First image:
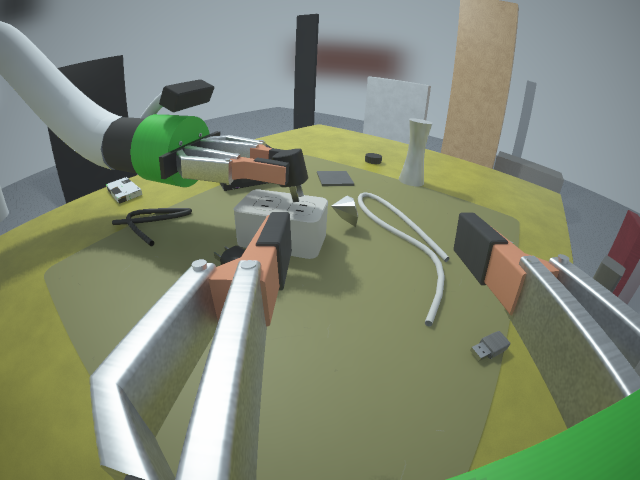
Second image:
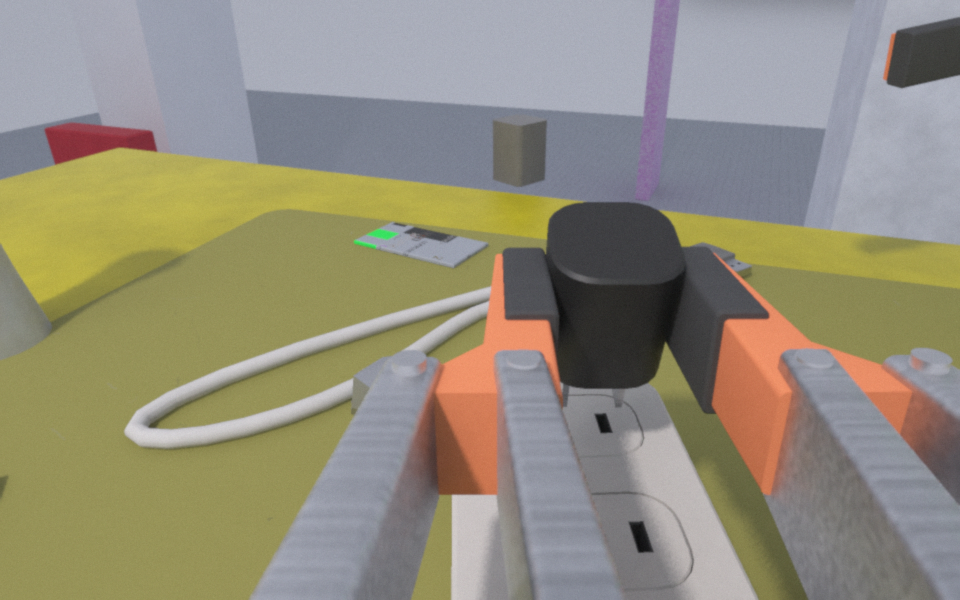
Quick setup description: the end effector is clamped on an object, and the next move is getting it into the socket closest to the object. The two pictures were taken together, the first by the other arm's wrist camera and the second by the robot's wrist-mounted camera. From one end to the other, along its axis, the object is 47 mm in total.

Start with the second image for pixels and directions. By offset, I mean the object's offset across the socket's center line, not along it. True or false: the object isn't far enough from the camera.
True
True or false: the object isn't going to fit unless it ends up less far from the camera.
False
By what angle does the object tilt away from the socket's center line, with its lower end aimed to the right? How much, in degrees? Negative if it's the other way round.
-3
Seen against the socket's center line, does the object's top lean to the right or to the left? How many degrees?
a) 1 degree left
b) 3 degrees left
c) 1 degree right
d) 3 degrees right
d
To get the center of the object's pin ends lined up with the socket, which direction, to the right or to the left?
left
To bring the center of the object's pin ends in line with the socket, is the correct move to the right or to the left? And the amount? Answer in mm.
2 mm left
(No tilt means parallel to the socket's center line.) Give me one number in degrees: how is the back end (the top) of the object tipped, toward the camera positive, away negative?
+15°
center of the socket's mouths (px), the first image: [301, 207]
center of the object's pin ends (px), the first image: [298, 199]
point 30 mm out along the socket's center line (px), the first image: [302, 179]
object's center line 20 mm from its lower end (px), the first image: [293, 179]
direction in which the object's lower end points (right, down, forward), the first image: [0.20, 0.86, 0.46]
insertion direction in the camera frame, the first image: [-0.05, 0.85, 0.53]
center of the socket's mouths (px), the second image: [577, 423]
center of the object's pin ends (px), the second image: [589, 397]
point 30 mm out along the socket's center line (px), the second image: [585, 317]
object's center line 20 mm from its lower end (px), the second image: [598, 338]
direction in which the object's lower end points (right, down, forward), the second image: [0.00, 0.75, 0.66]
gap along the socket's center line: 10 mm
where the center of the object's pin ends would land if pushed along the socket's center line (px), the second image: [586, 430]
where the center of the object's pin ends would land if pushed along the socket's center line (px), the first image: [298, 208]
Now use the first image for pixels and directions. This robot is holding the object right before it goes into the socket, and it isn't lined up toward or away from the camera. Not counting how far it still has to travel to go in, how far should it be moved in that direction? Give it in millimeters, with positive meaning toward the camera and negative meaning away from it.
-1 mm
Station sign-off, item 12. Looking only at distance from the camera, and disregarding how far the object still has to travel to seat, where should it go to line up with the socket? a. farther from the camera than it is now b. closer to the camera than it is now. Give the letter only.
a
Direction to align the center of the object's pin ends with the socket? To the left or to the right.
right
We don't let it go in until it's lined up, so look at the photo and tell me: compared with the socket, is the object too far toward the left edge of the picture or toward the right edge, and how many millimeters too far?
Toward the left edge, 3 mm
